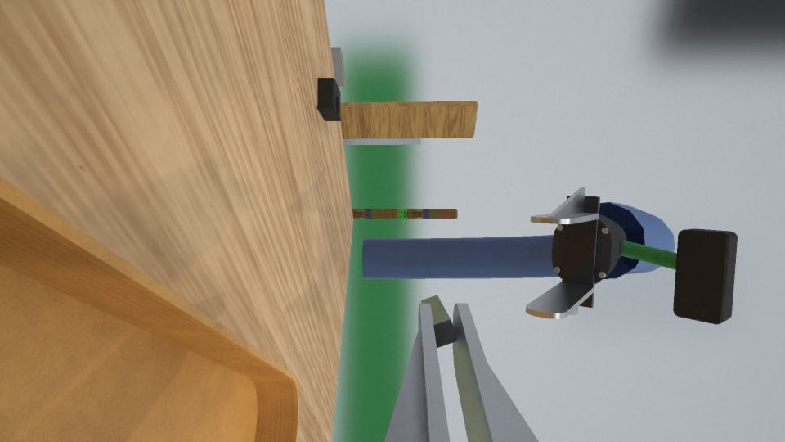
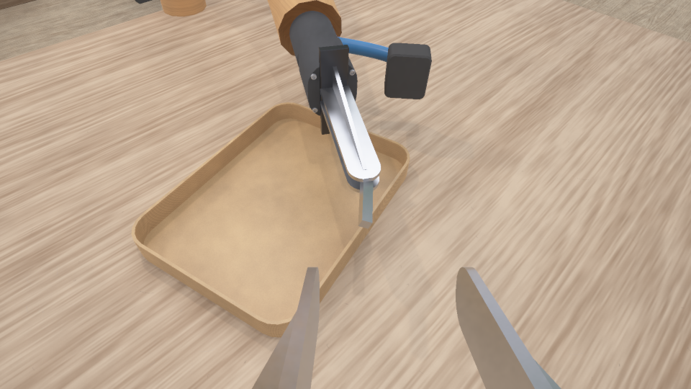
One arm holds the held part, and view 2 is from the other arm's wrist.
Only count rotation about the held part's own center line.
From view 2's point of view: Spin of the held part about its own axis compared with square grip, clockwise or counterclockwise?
clockwise
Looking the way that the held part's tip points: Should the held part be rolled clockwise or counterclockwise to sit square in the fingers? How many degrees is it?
18.7° clockwise
